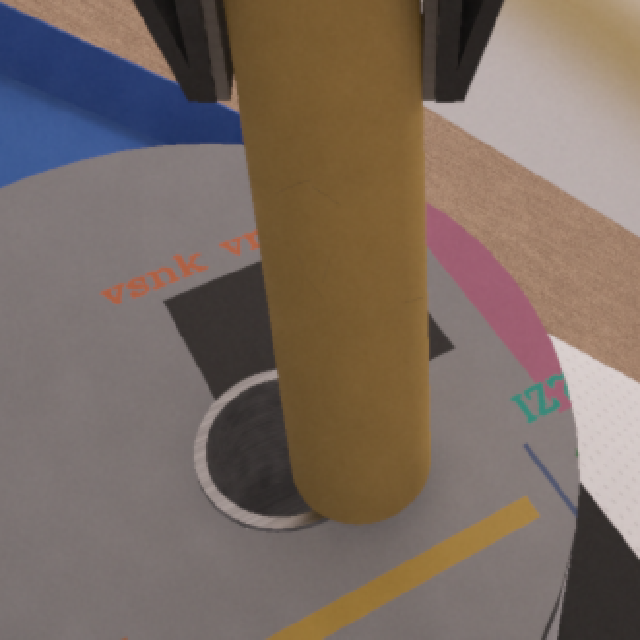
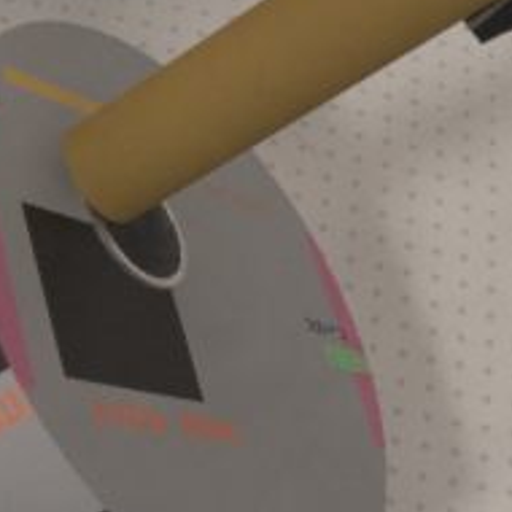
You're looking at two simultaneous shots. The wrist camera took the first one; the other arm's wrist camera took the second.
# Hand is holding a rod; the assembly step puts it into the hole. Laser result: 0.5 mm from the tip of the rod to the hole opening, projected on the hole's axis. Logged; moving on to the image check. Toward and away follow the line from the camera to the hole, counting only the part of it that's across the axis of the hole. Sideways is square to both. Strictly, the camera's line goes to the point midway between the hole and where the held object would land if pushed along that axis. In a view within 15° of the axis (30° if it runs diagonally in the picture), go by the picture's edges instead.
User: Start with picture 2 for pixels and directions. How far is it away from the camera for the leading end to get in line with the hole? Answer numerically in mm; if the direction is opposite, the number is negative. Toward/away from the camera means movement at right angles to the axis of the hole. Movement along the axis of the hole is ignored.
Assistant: 2.9
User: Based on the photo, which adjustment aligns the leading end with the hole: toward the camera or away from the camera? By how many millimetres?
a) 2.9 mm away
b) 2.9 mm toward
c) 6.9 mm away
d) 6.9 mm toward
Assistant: a
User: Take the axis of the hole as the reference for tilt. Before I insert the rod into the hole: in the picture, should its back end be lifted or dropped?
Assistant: Lifted
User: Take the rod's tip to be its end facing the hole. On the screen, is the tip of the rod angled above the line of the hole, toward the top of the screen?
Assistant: Yes
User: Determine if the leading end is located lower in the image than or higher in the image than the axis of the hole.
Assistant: Higher
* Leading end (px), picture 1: [361, 459]
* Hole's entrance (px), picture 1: [284, 443]
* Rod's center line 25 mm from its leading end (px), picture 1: [352, 359]
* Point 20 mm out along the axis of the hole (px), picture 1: [277, 365]
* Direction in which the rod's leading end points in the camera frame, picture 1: [0.03, 0.80, 0.61]
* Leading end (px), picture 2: [101, 174]
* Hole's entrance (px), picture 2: [139, 222]
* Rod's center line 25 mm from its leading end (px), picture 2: [198, 112]
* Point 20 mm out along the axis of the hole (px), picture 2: [215, 174]
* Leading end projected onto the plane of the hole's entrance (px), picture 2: [99, 175]
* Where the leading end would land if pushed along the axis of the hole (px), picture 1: [361, 461]
